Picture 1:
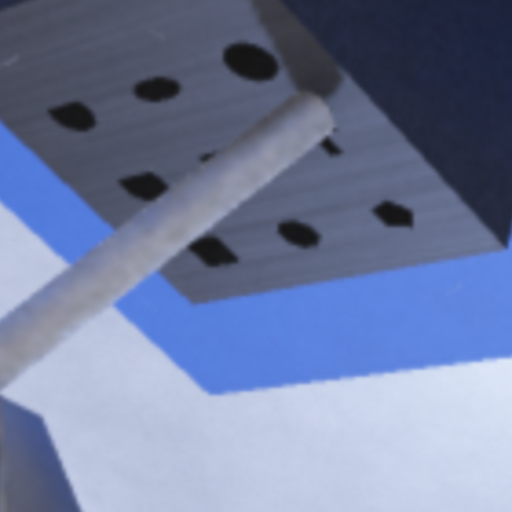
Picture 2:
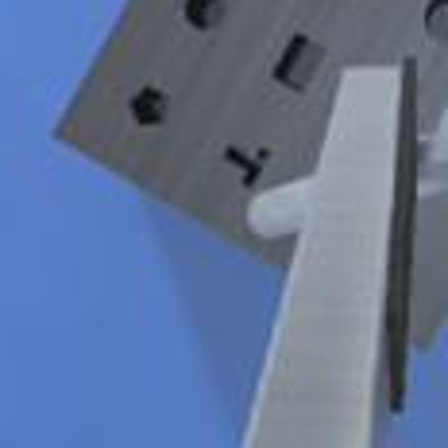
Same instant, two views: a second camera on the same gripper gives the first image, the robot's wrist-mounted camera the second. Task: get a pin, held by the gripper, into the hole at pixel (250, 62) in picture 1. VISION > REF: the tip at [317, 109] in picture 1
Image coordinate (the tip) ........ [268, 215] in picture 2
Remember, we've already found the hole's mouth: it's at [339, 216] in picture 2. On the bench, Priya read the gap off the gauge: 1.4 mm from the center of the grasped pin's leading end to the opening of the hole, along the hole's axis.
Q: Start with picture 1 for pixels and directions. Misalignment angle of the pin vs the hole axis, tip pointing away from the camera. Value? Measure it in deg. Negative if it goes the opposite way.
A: -3.9
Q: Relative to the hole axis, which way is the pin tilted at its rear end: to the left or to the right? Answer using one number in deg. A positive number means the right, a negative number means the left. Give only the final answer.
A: -27.7
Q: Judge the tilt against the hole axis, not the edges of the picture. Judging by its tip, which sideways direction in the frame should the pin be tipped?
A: Left
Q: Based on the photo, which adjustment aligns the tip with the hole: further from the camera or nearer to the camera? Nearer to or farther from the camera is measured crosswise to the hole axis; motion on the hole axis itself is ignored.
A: Nearer
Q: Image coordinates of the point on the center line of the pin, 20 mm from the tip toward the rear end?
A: [164, 228]
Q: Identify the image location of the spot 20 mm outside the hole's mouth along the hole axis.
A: [185, 228]
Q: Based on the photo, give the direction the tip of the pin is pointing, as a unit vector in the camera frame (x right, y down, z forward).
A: [0.76, -0.54, 0.37]
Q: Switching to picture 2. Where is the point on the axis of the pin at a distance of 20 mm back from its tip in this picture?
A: [336, 194]
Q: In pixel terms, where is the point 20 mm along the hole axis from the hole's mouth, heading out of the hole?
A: [321, 226]
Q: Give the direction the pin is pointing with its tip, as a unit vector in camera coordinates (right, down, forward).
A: [-0.39, 0.22, 0.89]
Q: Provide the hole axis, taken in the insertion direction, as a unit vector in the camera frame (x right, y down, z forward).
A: [0.06, 0.08, 1.00]
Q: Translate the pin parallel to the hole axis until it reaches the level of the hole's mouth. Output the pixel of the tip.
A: [270, 214]
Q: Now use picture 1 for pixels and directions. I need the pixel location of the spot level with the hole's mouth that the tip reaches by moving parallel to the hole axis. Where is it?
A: [321, 98]
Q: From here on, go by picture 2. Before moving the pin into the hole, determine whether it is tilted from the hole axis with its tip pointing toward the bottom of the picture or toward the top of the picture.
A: Down
